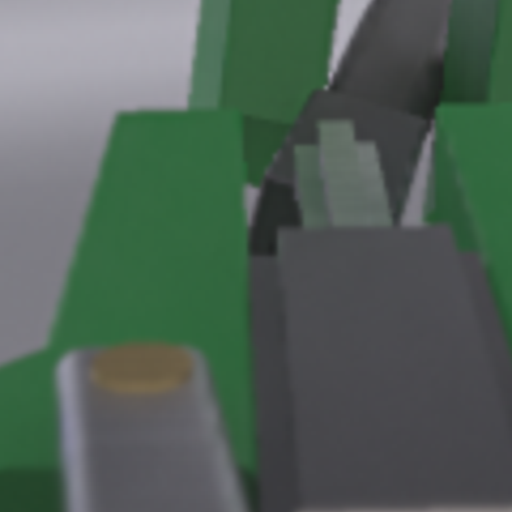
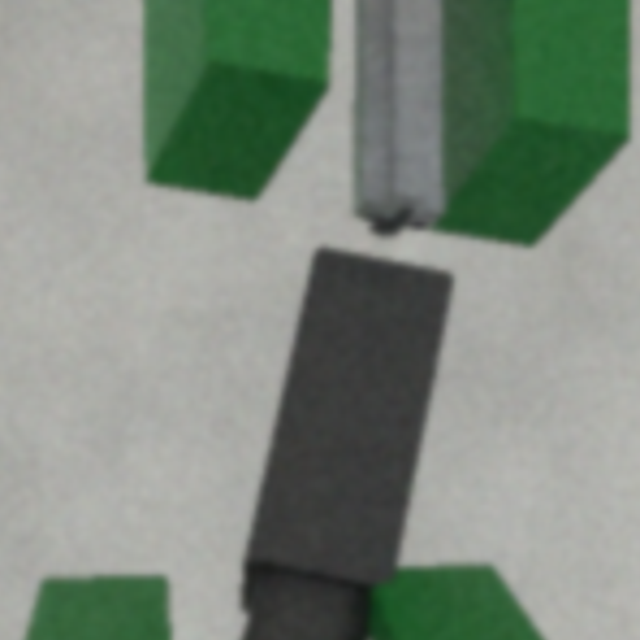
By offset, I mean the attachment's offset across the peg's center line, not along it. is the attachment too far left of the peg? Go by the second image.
yes
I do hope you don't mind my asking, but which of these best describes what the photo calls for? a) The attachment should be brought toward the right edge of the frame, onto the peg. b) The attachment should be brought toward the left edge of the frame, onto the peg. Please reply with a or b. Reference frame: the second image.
a
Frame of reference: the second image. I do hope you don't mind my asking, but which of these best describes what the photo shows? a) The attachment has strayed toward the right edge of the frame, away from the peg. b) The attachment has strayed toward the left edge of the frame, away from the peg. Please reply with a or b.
b
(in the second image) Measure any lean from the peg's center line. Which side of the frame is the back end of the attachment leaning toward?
Left
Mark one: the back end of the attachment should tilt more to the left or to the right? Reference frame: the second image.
right
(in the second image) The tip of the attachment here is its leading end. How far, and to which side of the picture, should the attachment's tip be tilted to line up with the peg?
11° to the left
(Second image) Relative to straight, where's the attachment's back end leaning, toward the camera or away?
It's leaning toward the camera.
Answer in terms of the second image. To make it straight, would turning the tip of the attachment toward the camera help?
Yes
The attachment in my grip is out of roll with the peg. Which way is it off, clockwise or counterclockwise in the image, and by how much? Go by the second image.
Counterclockwise, by 15°.
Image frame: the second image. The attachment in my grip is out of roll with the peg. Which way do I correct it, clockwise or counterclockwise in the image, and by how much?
Clockwise, by 15°.
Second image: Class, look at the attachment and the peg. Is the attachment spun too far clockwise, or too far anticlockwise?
anticlockwise
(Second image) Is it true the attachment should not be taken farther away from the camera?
Yes
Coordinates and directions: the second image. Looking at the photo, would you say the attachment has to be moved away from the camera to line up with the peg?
No
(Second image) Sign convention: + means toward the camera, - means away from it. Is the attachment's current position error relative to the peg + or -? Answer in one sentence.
The error is -.
